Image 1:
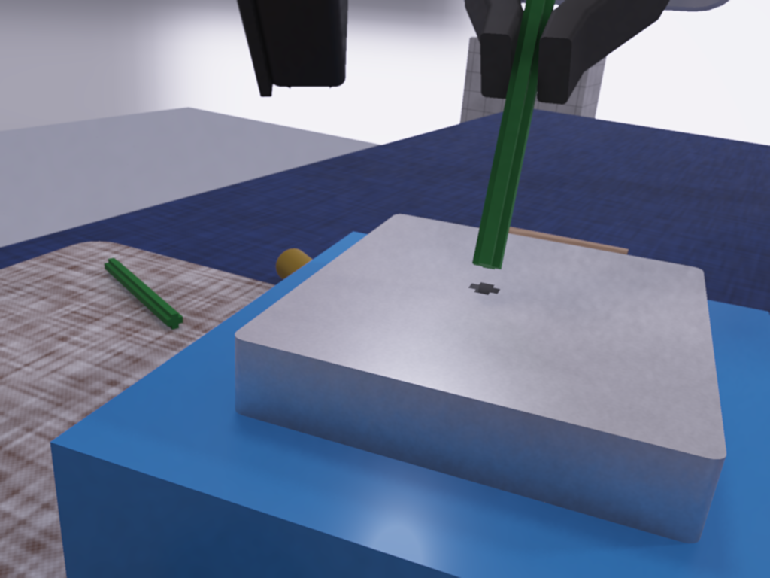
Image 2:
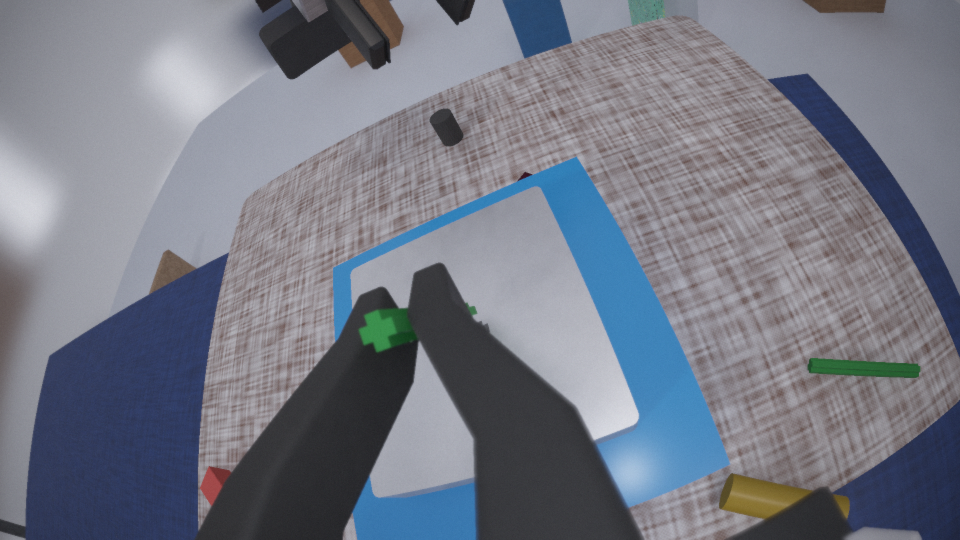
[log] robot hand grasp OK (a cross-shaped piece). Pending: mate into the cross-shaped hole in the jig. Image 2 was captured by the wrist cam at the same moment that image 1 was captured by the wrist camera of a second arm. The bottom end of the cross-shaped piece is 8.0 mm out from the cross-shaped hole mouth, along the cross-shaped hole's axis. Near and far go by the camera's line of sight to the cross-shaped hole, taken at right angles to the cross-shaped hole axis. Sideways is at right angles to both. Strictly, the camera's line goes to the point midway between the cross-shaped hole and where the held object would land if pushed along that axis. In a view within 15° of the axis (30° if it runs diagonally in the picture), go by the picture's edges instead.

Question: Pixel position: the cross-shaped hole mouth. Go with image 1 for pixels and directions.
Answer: [484, 288]

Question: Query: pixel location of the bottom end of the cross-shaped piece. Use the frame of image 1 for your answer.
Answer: [486, 266]

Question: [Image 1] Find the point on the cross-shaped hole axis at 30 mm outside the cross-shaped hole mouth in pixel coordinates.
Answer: [499, 179]

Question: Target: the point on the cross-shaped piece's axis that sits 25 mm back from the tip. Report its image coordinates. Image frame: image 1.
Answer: [505, 173]

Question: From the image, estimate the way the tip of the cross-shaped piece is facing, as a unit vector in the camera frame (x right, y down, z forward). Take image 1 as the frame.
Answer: [-0.21, 0.97, -0.08]

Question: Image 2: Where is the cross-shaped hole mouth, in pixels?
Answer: [479, 331]

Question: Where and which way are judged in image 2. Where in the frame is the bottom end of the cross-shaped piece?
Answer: [467, 313]

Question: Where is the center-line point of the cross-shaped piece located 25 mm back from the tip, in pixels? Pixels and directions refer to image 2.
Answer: [449, 316]

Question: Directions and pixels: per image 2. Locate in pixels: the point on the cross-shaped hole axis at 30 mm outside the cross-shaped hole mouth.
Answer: [445, 297]

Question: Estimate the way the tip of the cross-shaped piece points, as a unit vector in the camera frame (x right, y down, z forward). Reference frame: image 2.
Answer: [0.18, 0.05, 0.98]

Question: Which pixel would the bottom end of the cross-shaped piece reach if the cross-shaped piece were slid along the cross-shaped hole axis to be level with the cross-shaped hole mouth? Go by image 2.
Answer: [475, 321]

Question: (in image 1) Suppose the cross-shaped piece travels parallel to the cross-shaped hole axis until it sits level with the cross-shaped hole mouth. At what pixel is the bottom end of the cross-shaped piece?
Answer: [482, 294]

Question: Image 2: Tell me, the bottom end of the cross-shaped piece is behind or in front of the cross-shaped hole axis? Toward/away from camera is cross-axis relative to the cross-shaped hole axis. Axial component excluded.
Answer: Behind

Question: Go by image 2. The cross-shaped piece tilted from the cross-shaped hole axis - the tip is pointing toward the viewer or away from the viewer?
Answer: Away

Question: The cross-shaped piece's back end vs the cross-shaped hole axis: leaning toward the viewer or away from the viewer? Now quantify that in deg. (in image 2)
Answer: Toward, 26°

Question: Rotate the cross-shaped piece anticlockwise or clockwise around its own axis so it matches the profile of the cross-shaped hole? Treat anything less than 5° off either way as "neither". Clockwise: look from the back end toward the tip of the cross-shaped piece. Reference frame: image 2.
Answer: neither
